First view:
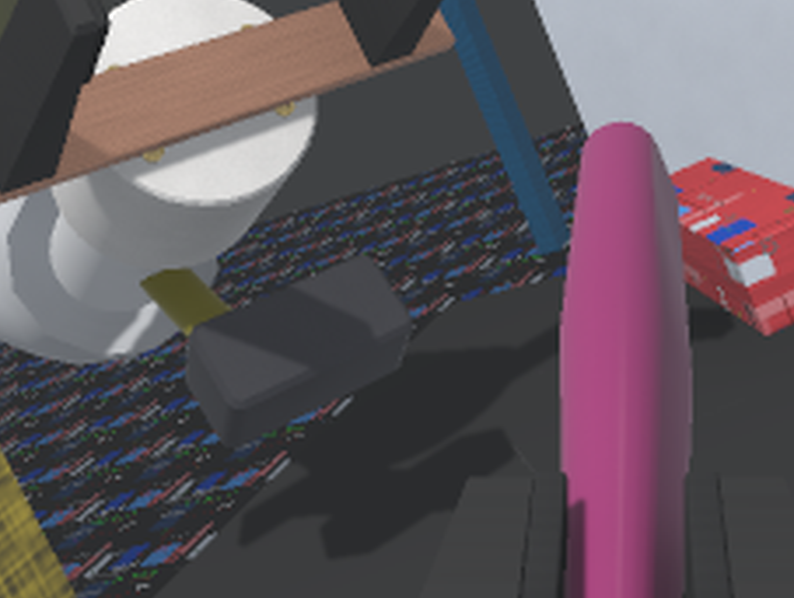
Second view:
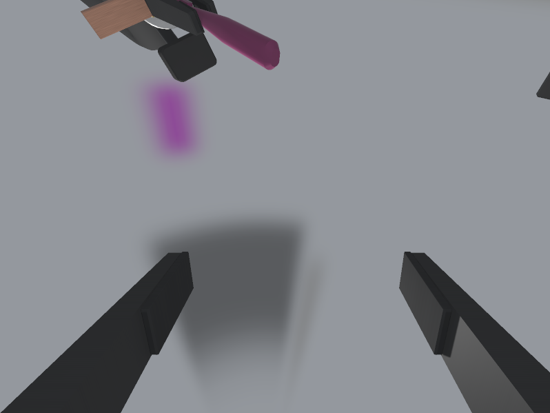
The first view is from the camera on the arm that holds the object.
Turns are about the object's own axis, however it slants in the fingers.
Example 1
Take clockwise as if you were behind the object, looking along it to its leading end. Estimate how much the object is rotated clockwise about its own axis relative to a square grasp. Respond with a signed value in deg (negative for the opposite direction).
-21
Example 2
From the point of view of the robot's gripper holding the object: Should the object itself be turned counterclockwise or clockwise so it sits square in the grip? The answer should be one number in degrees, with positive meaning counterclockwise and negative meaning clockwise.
-21
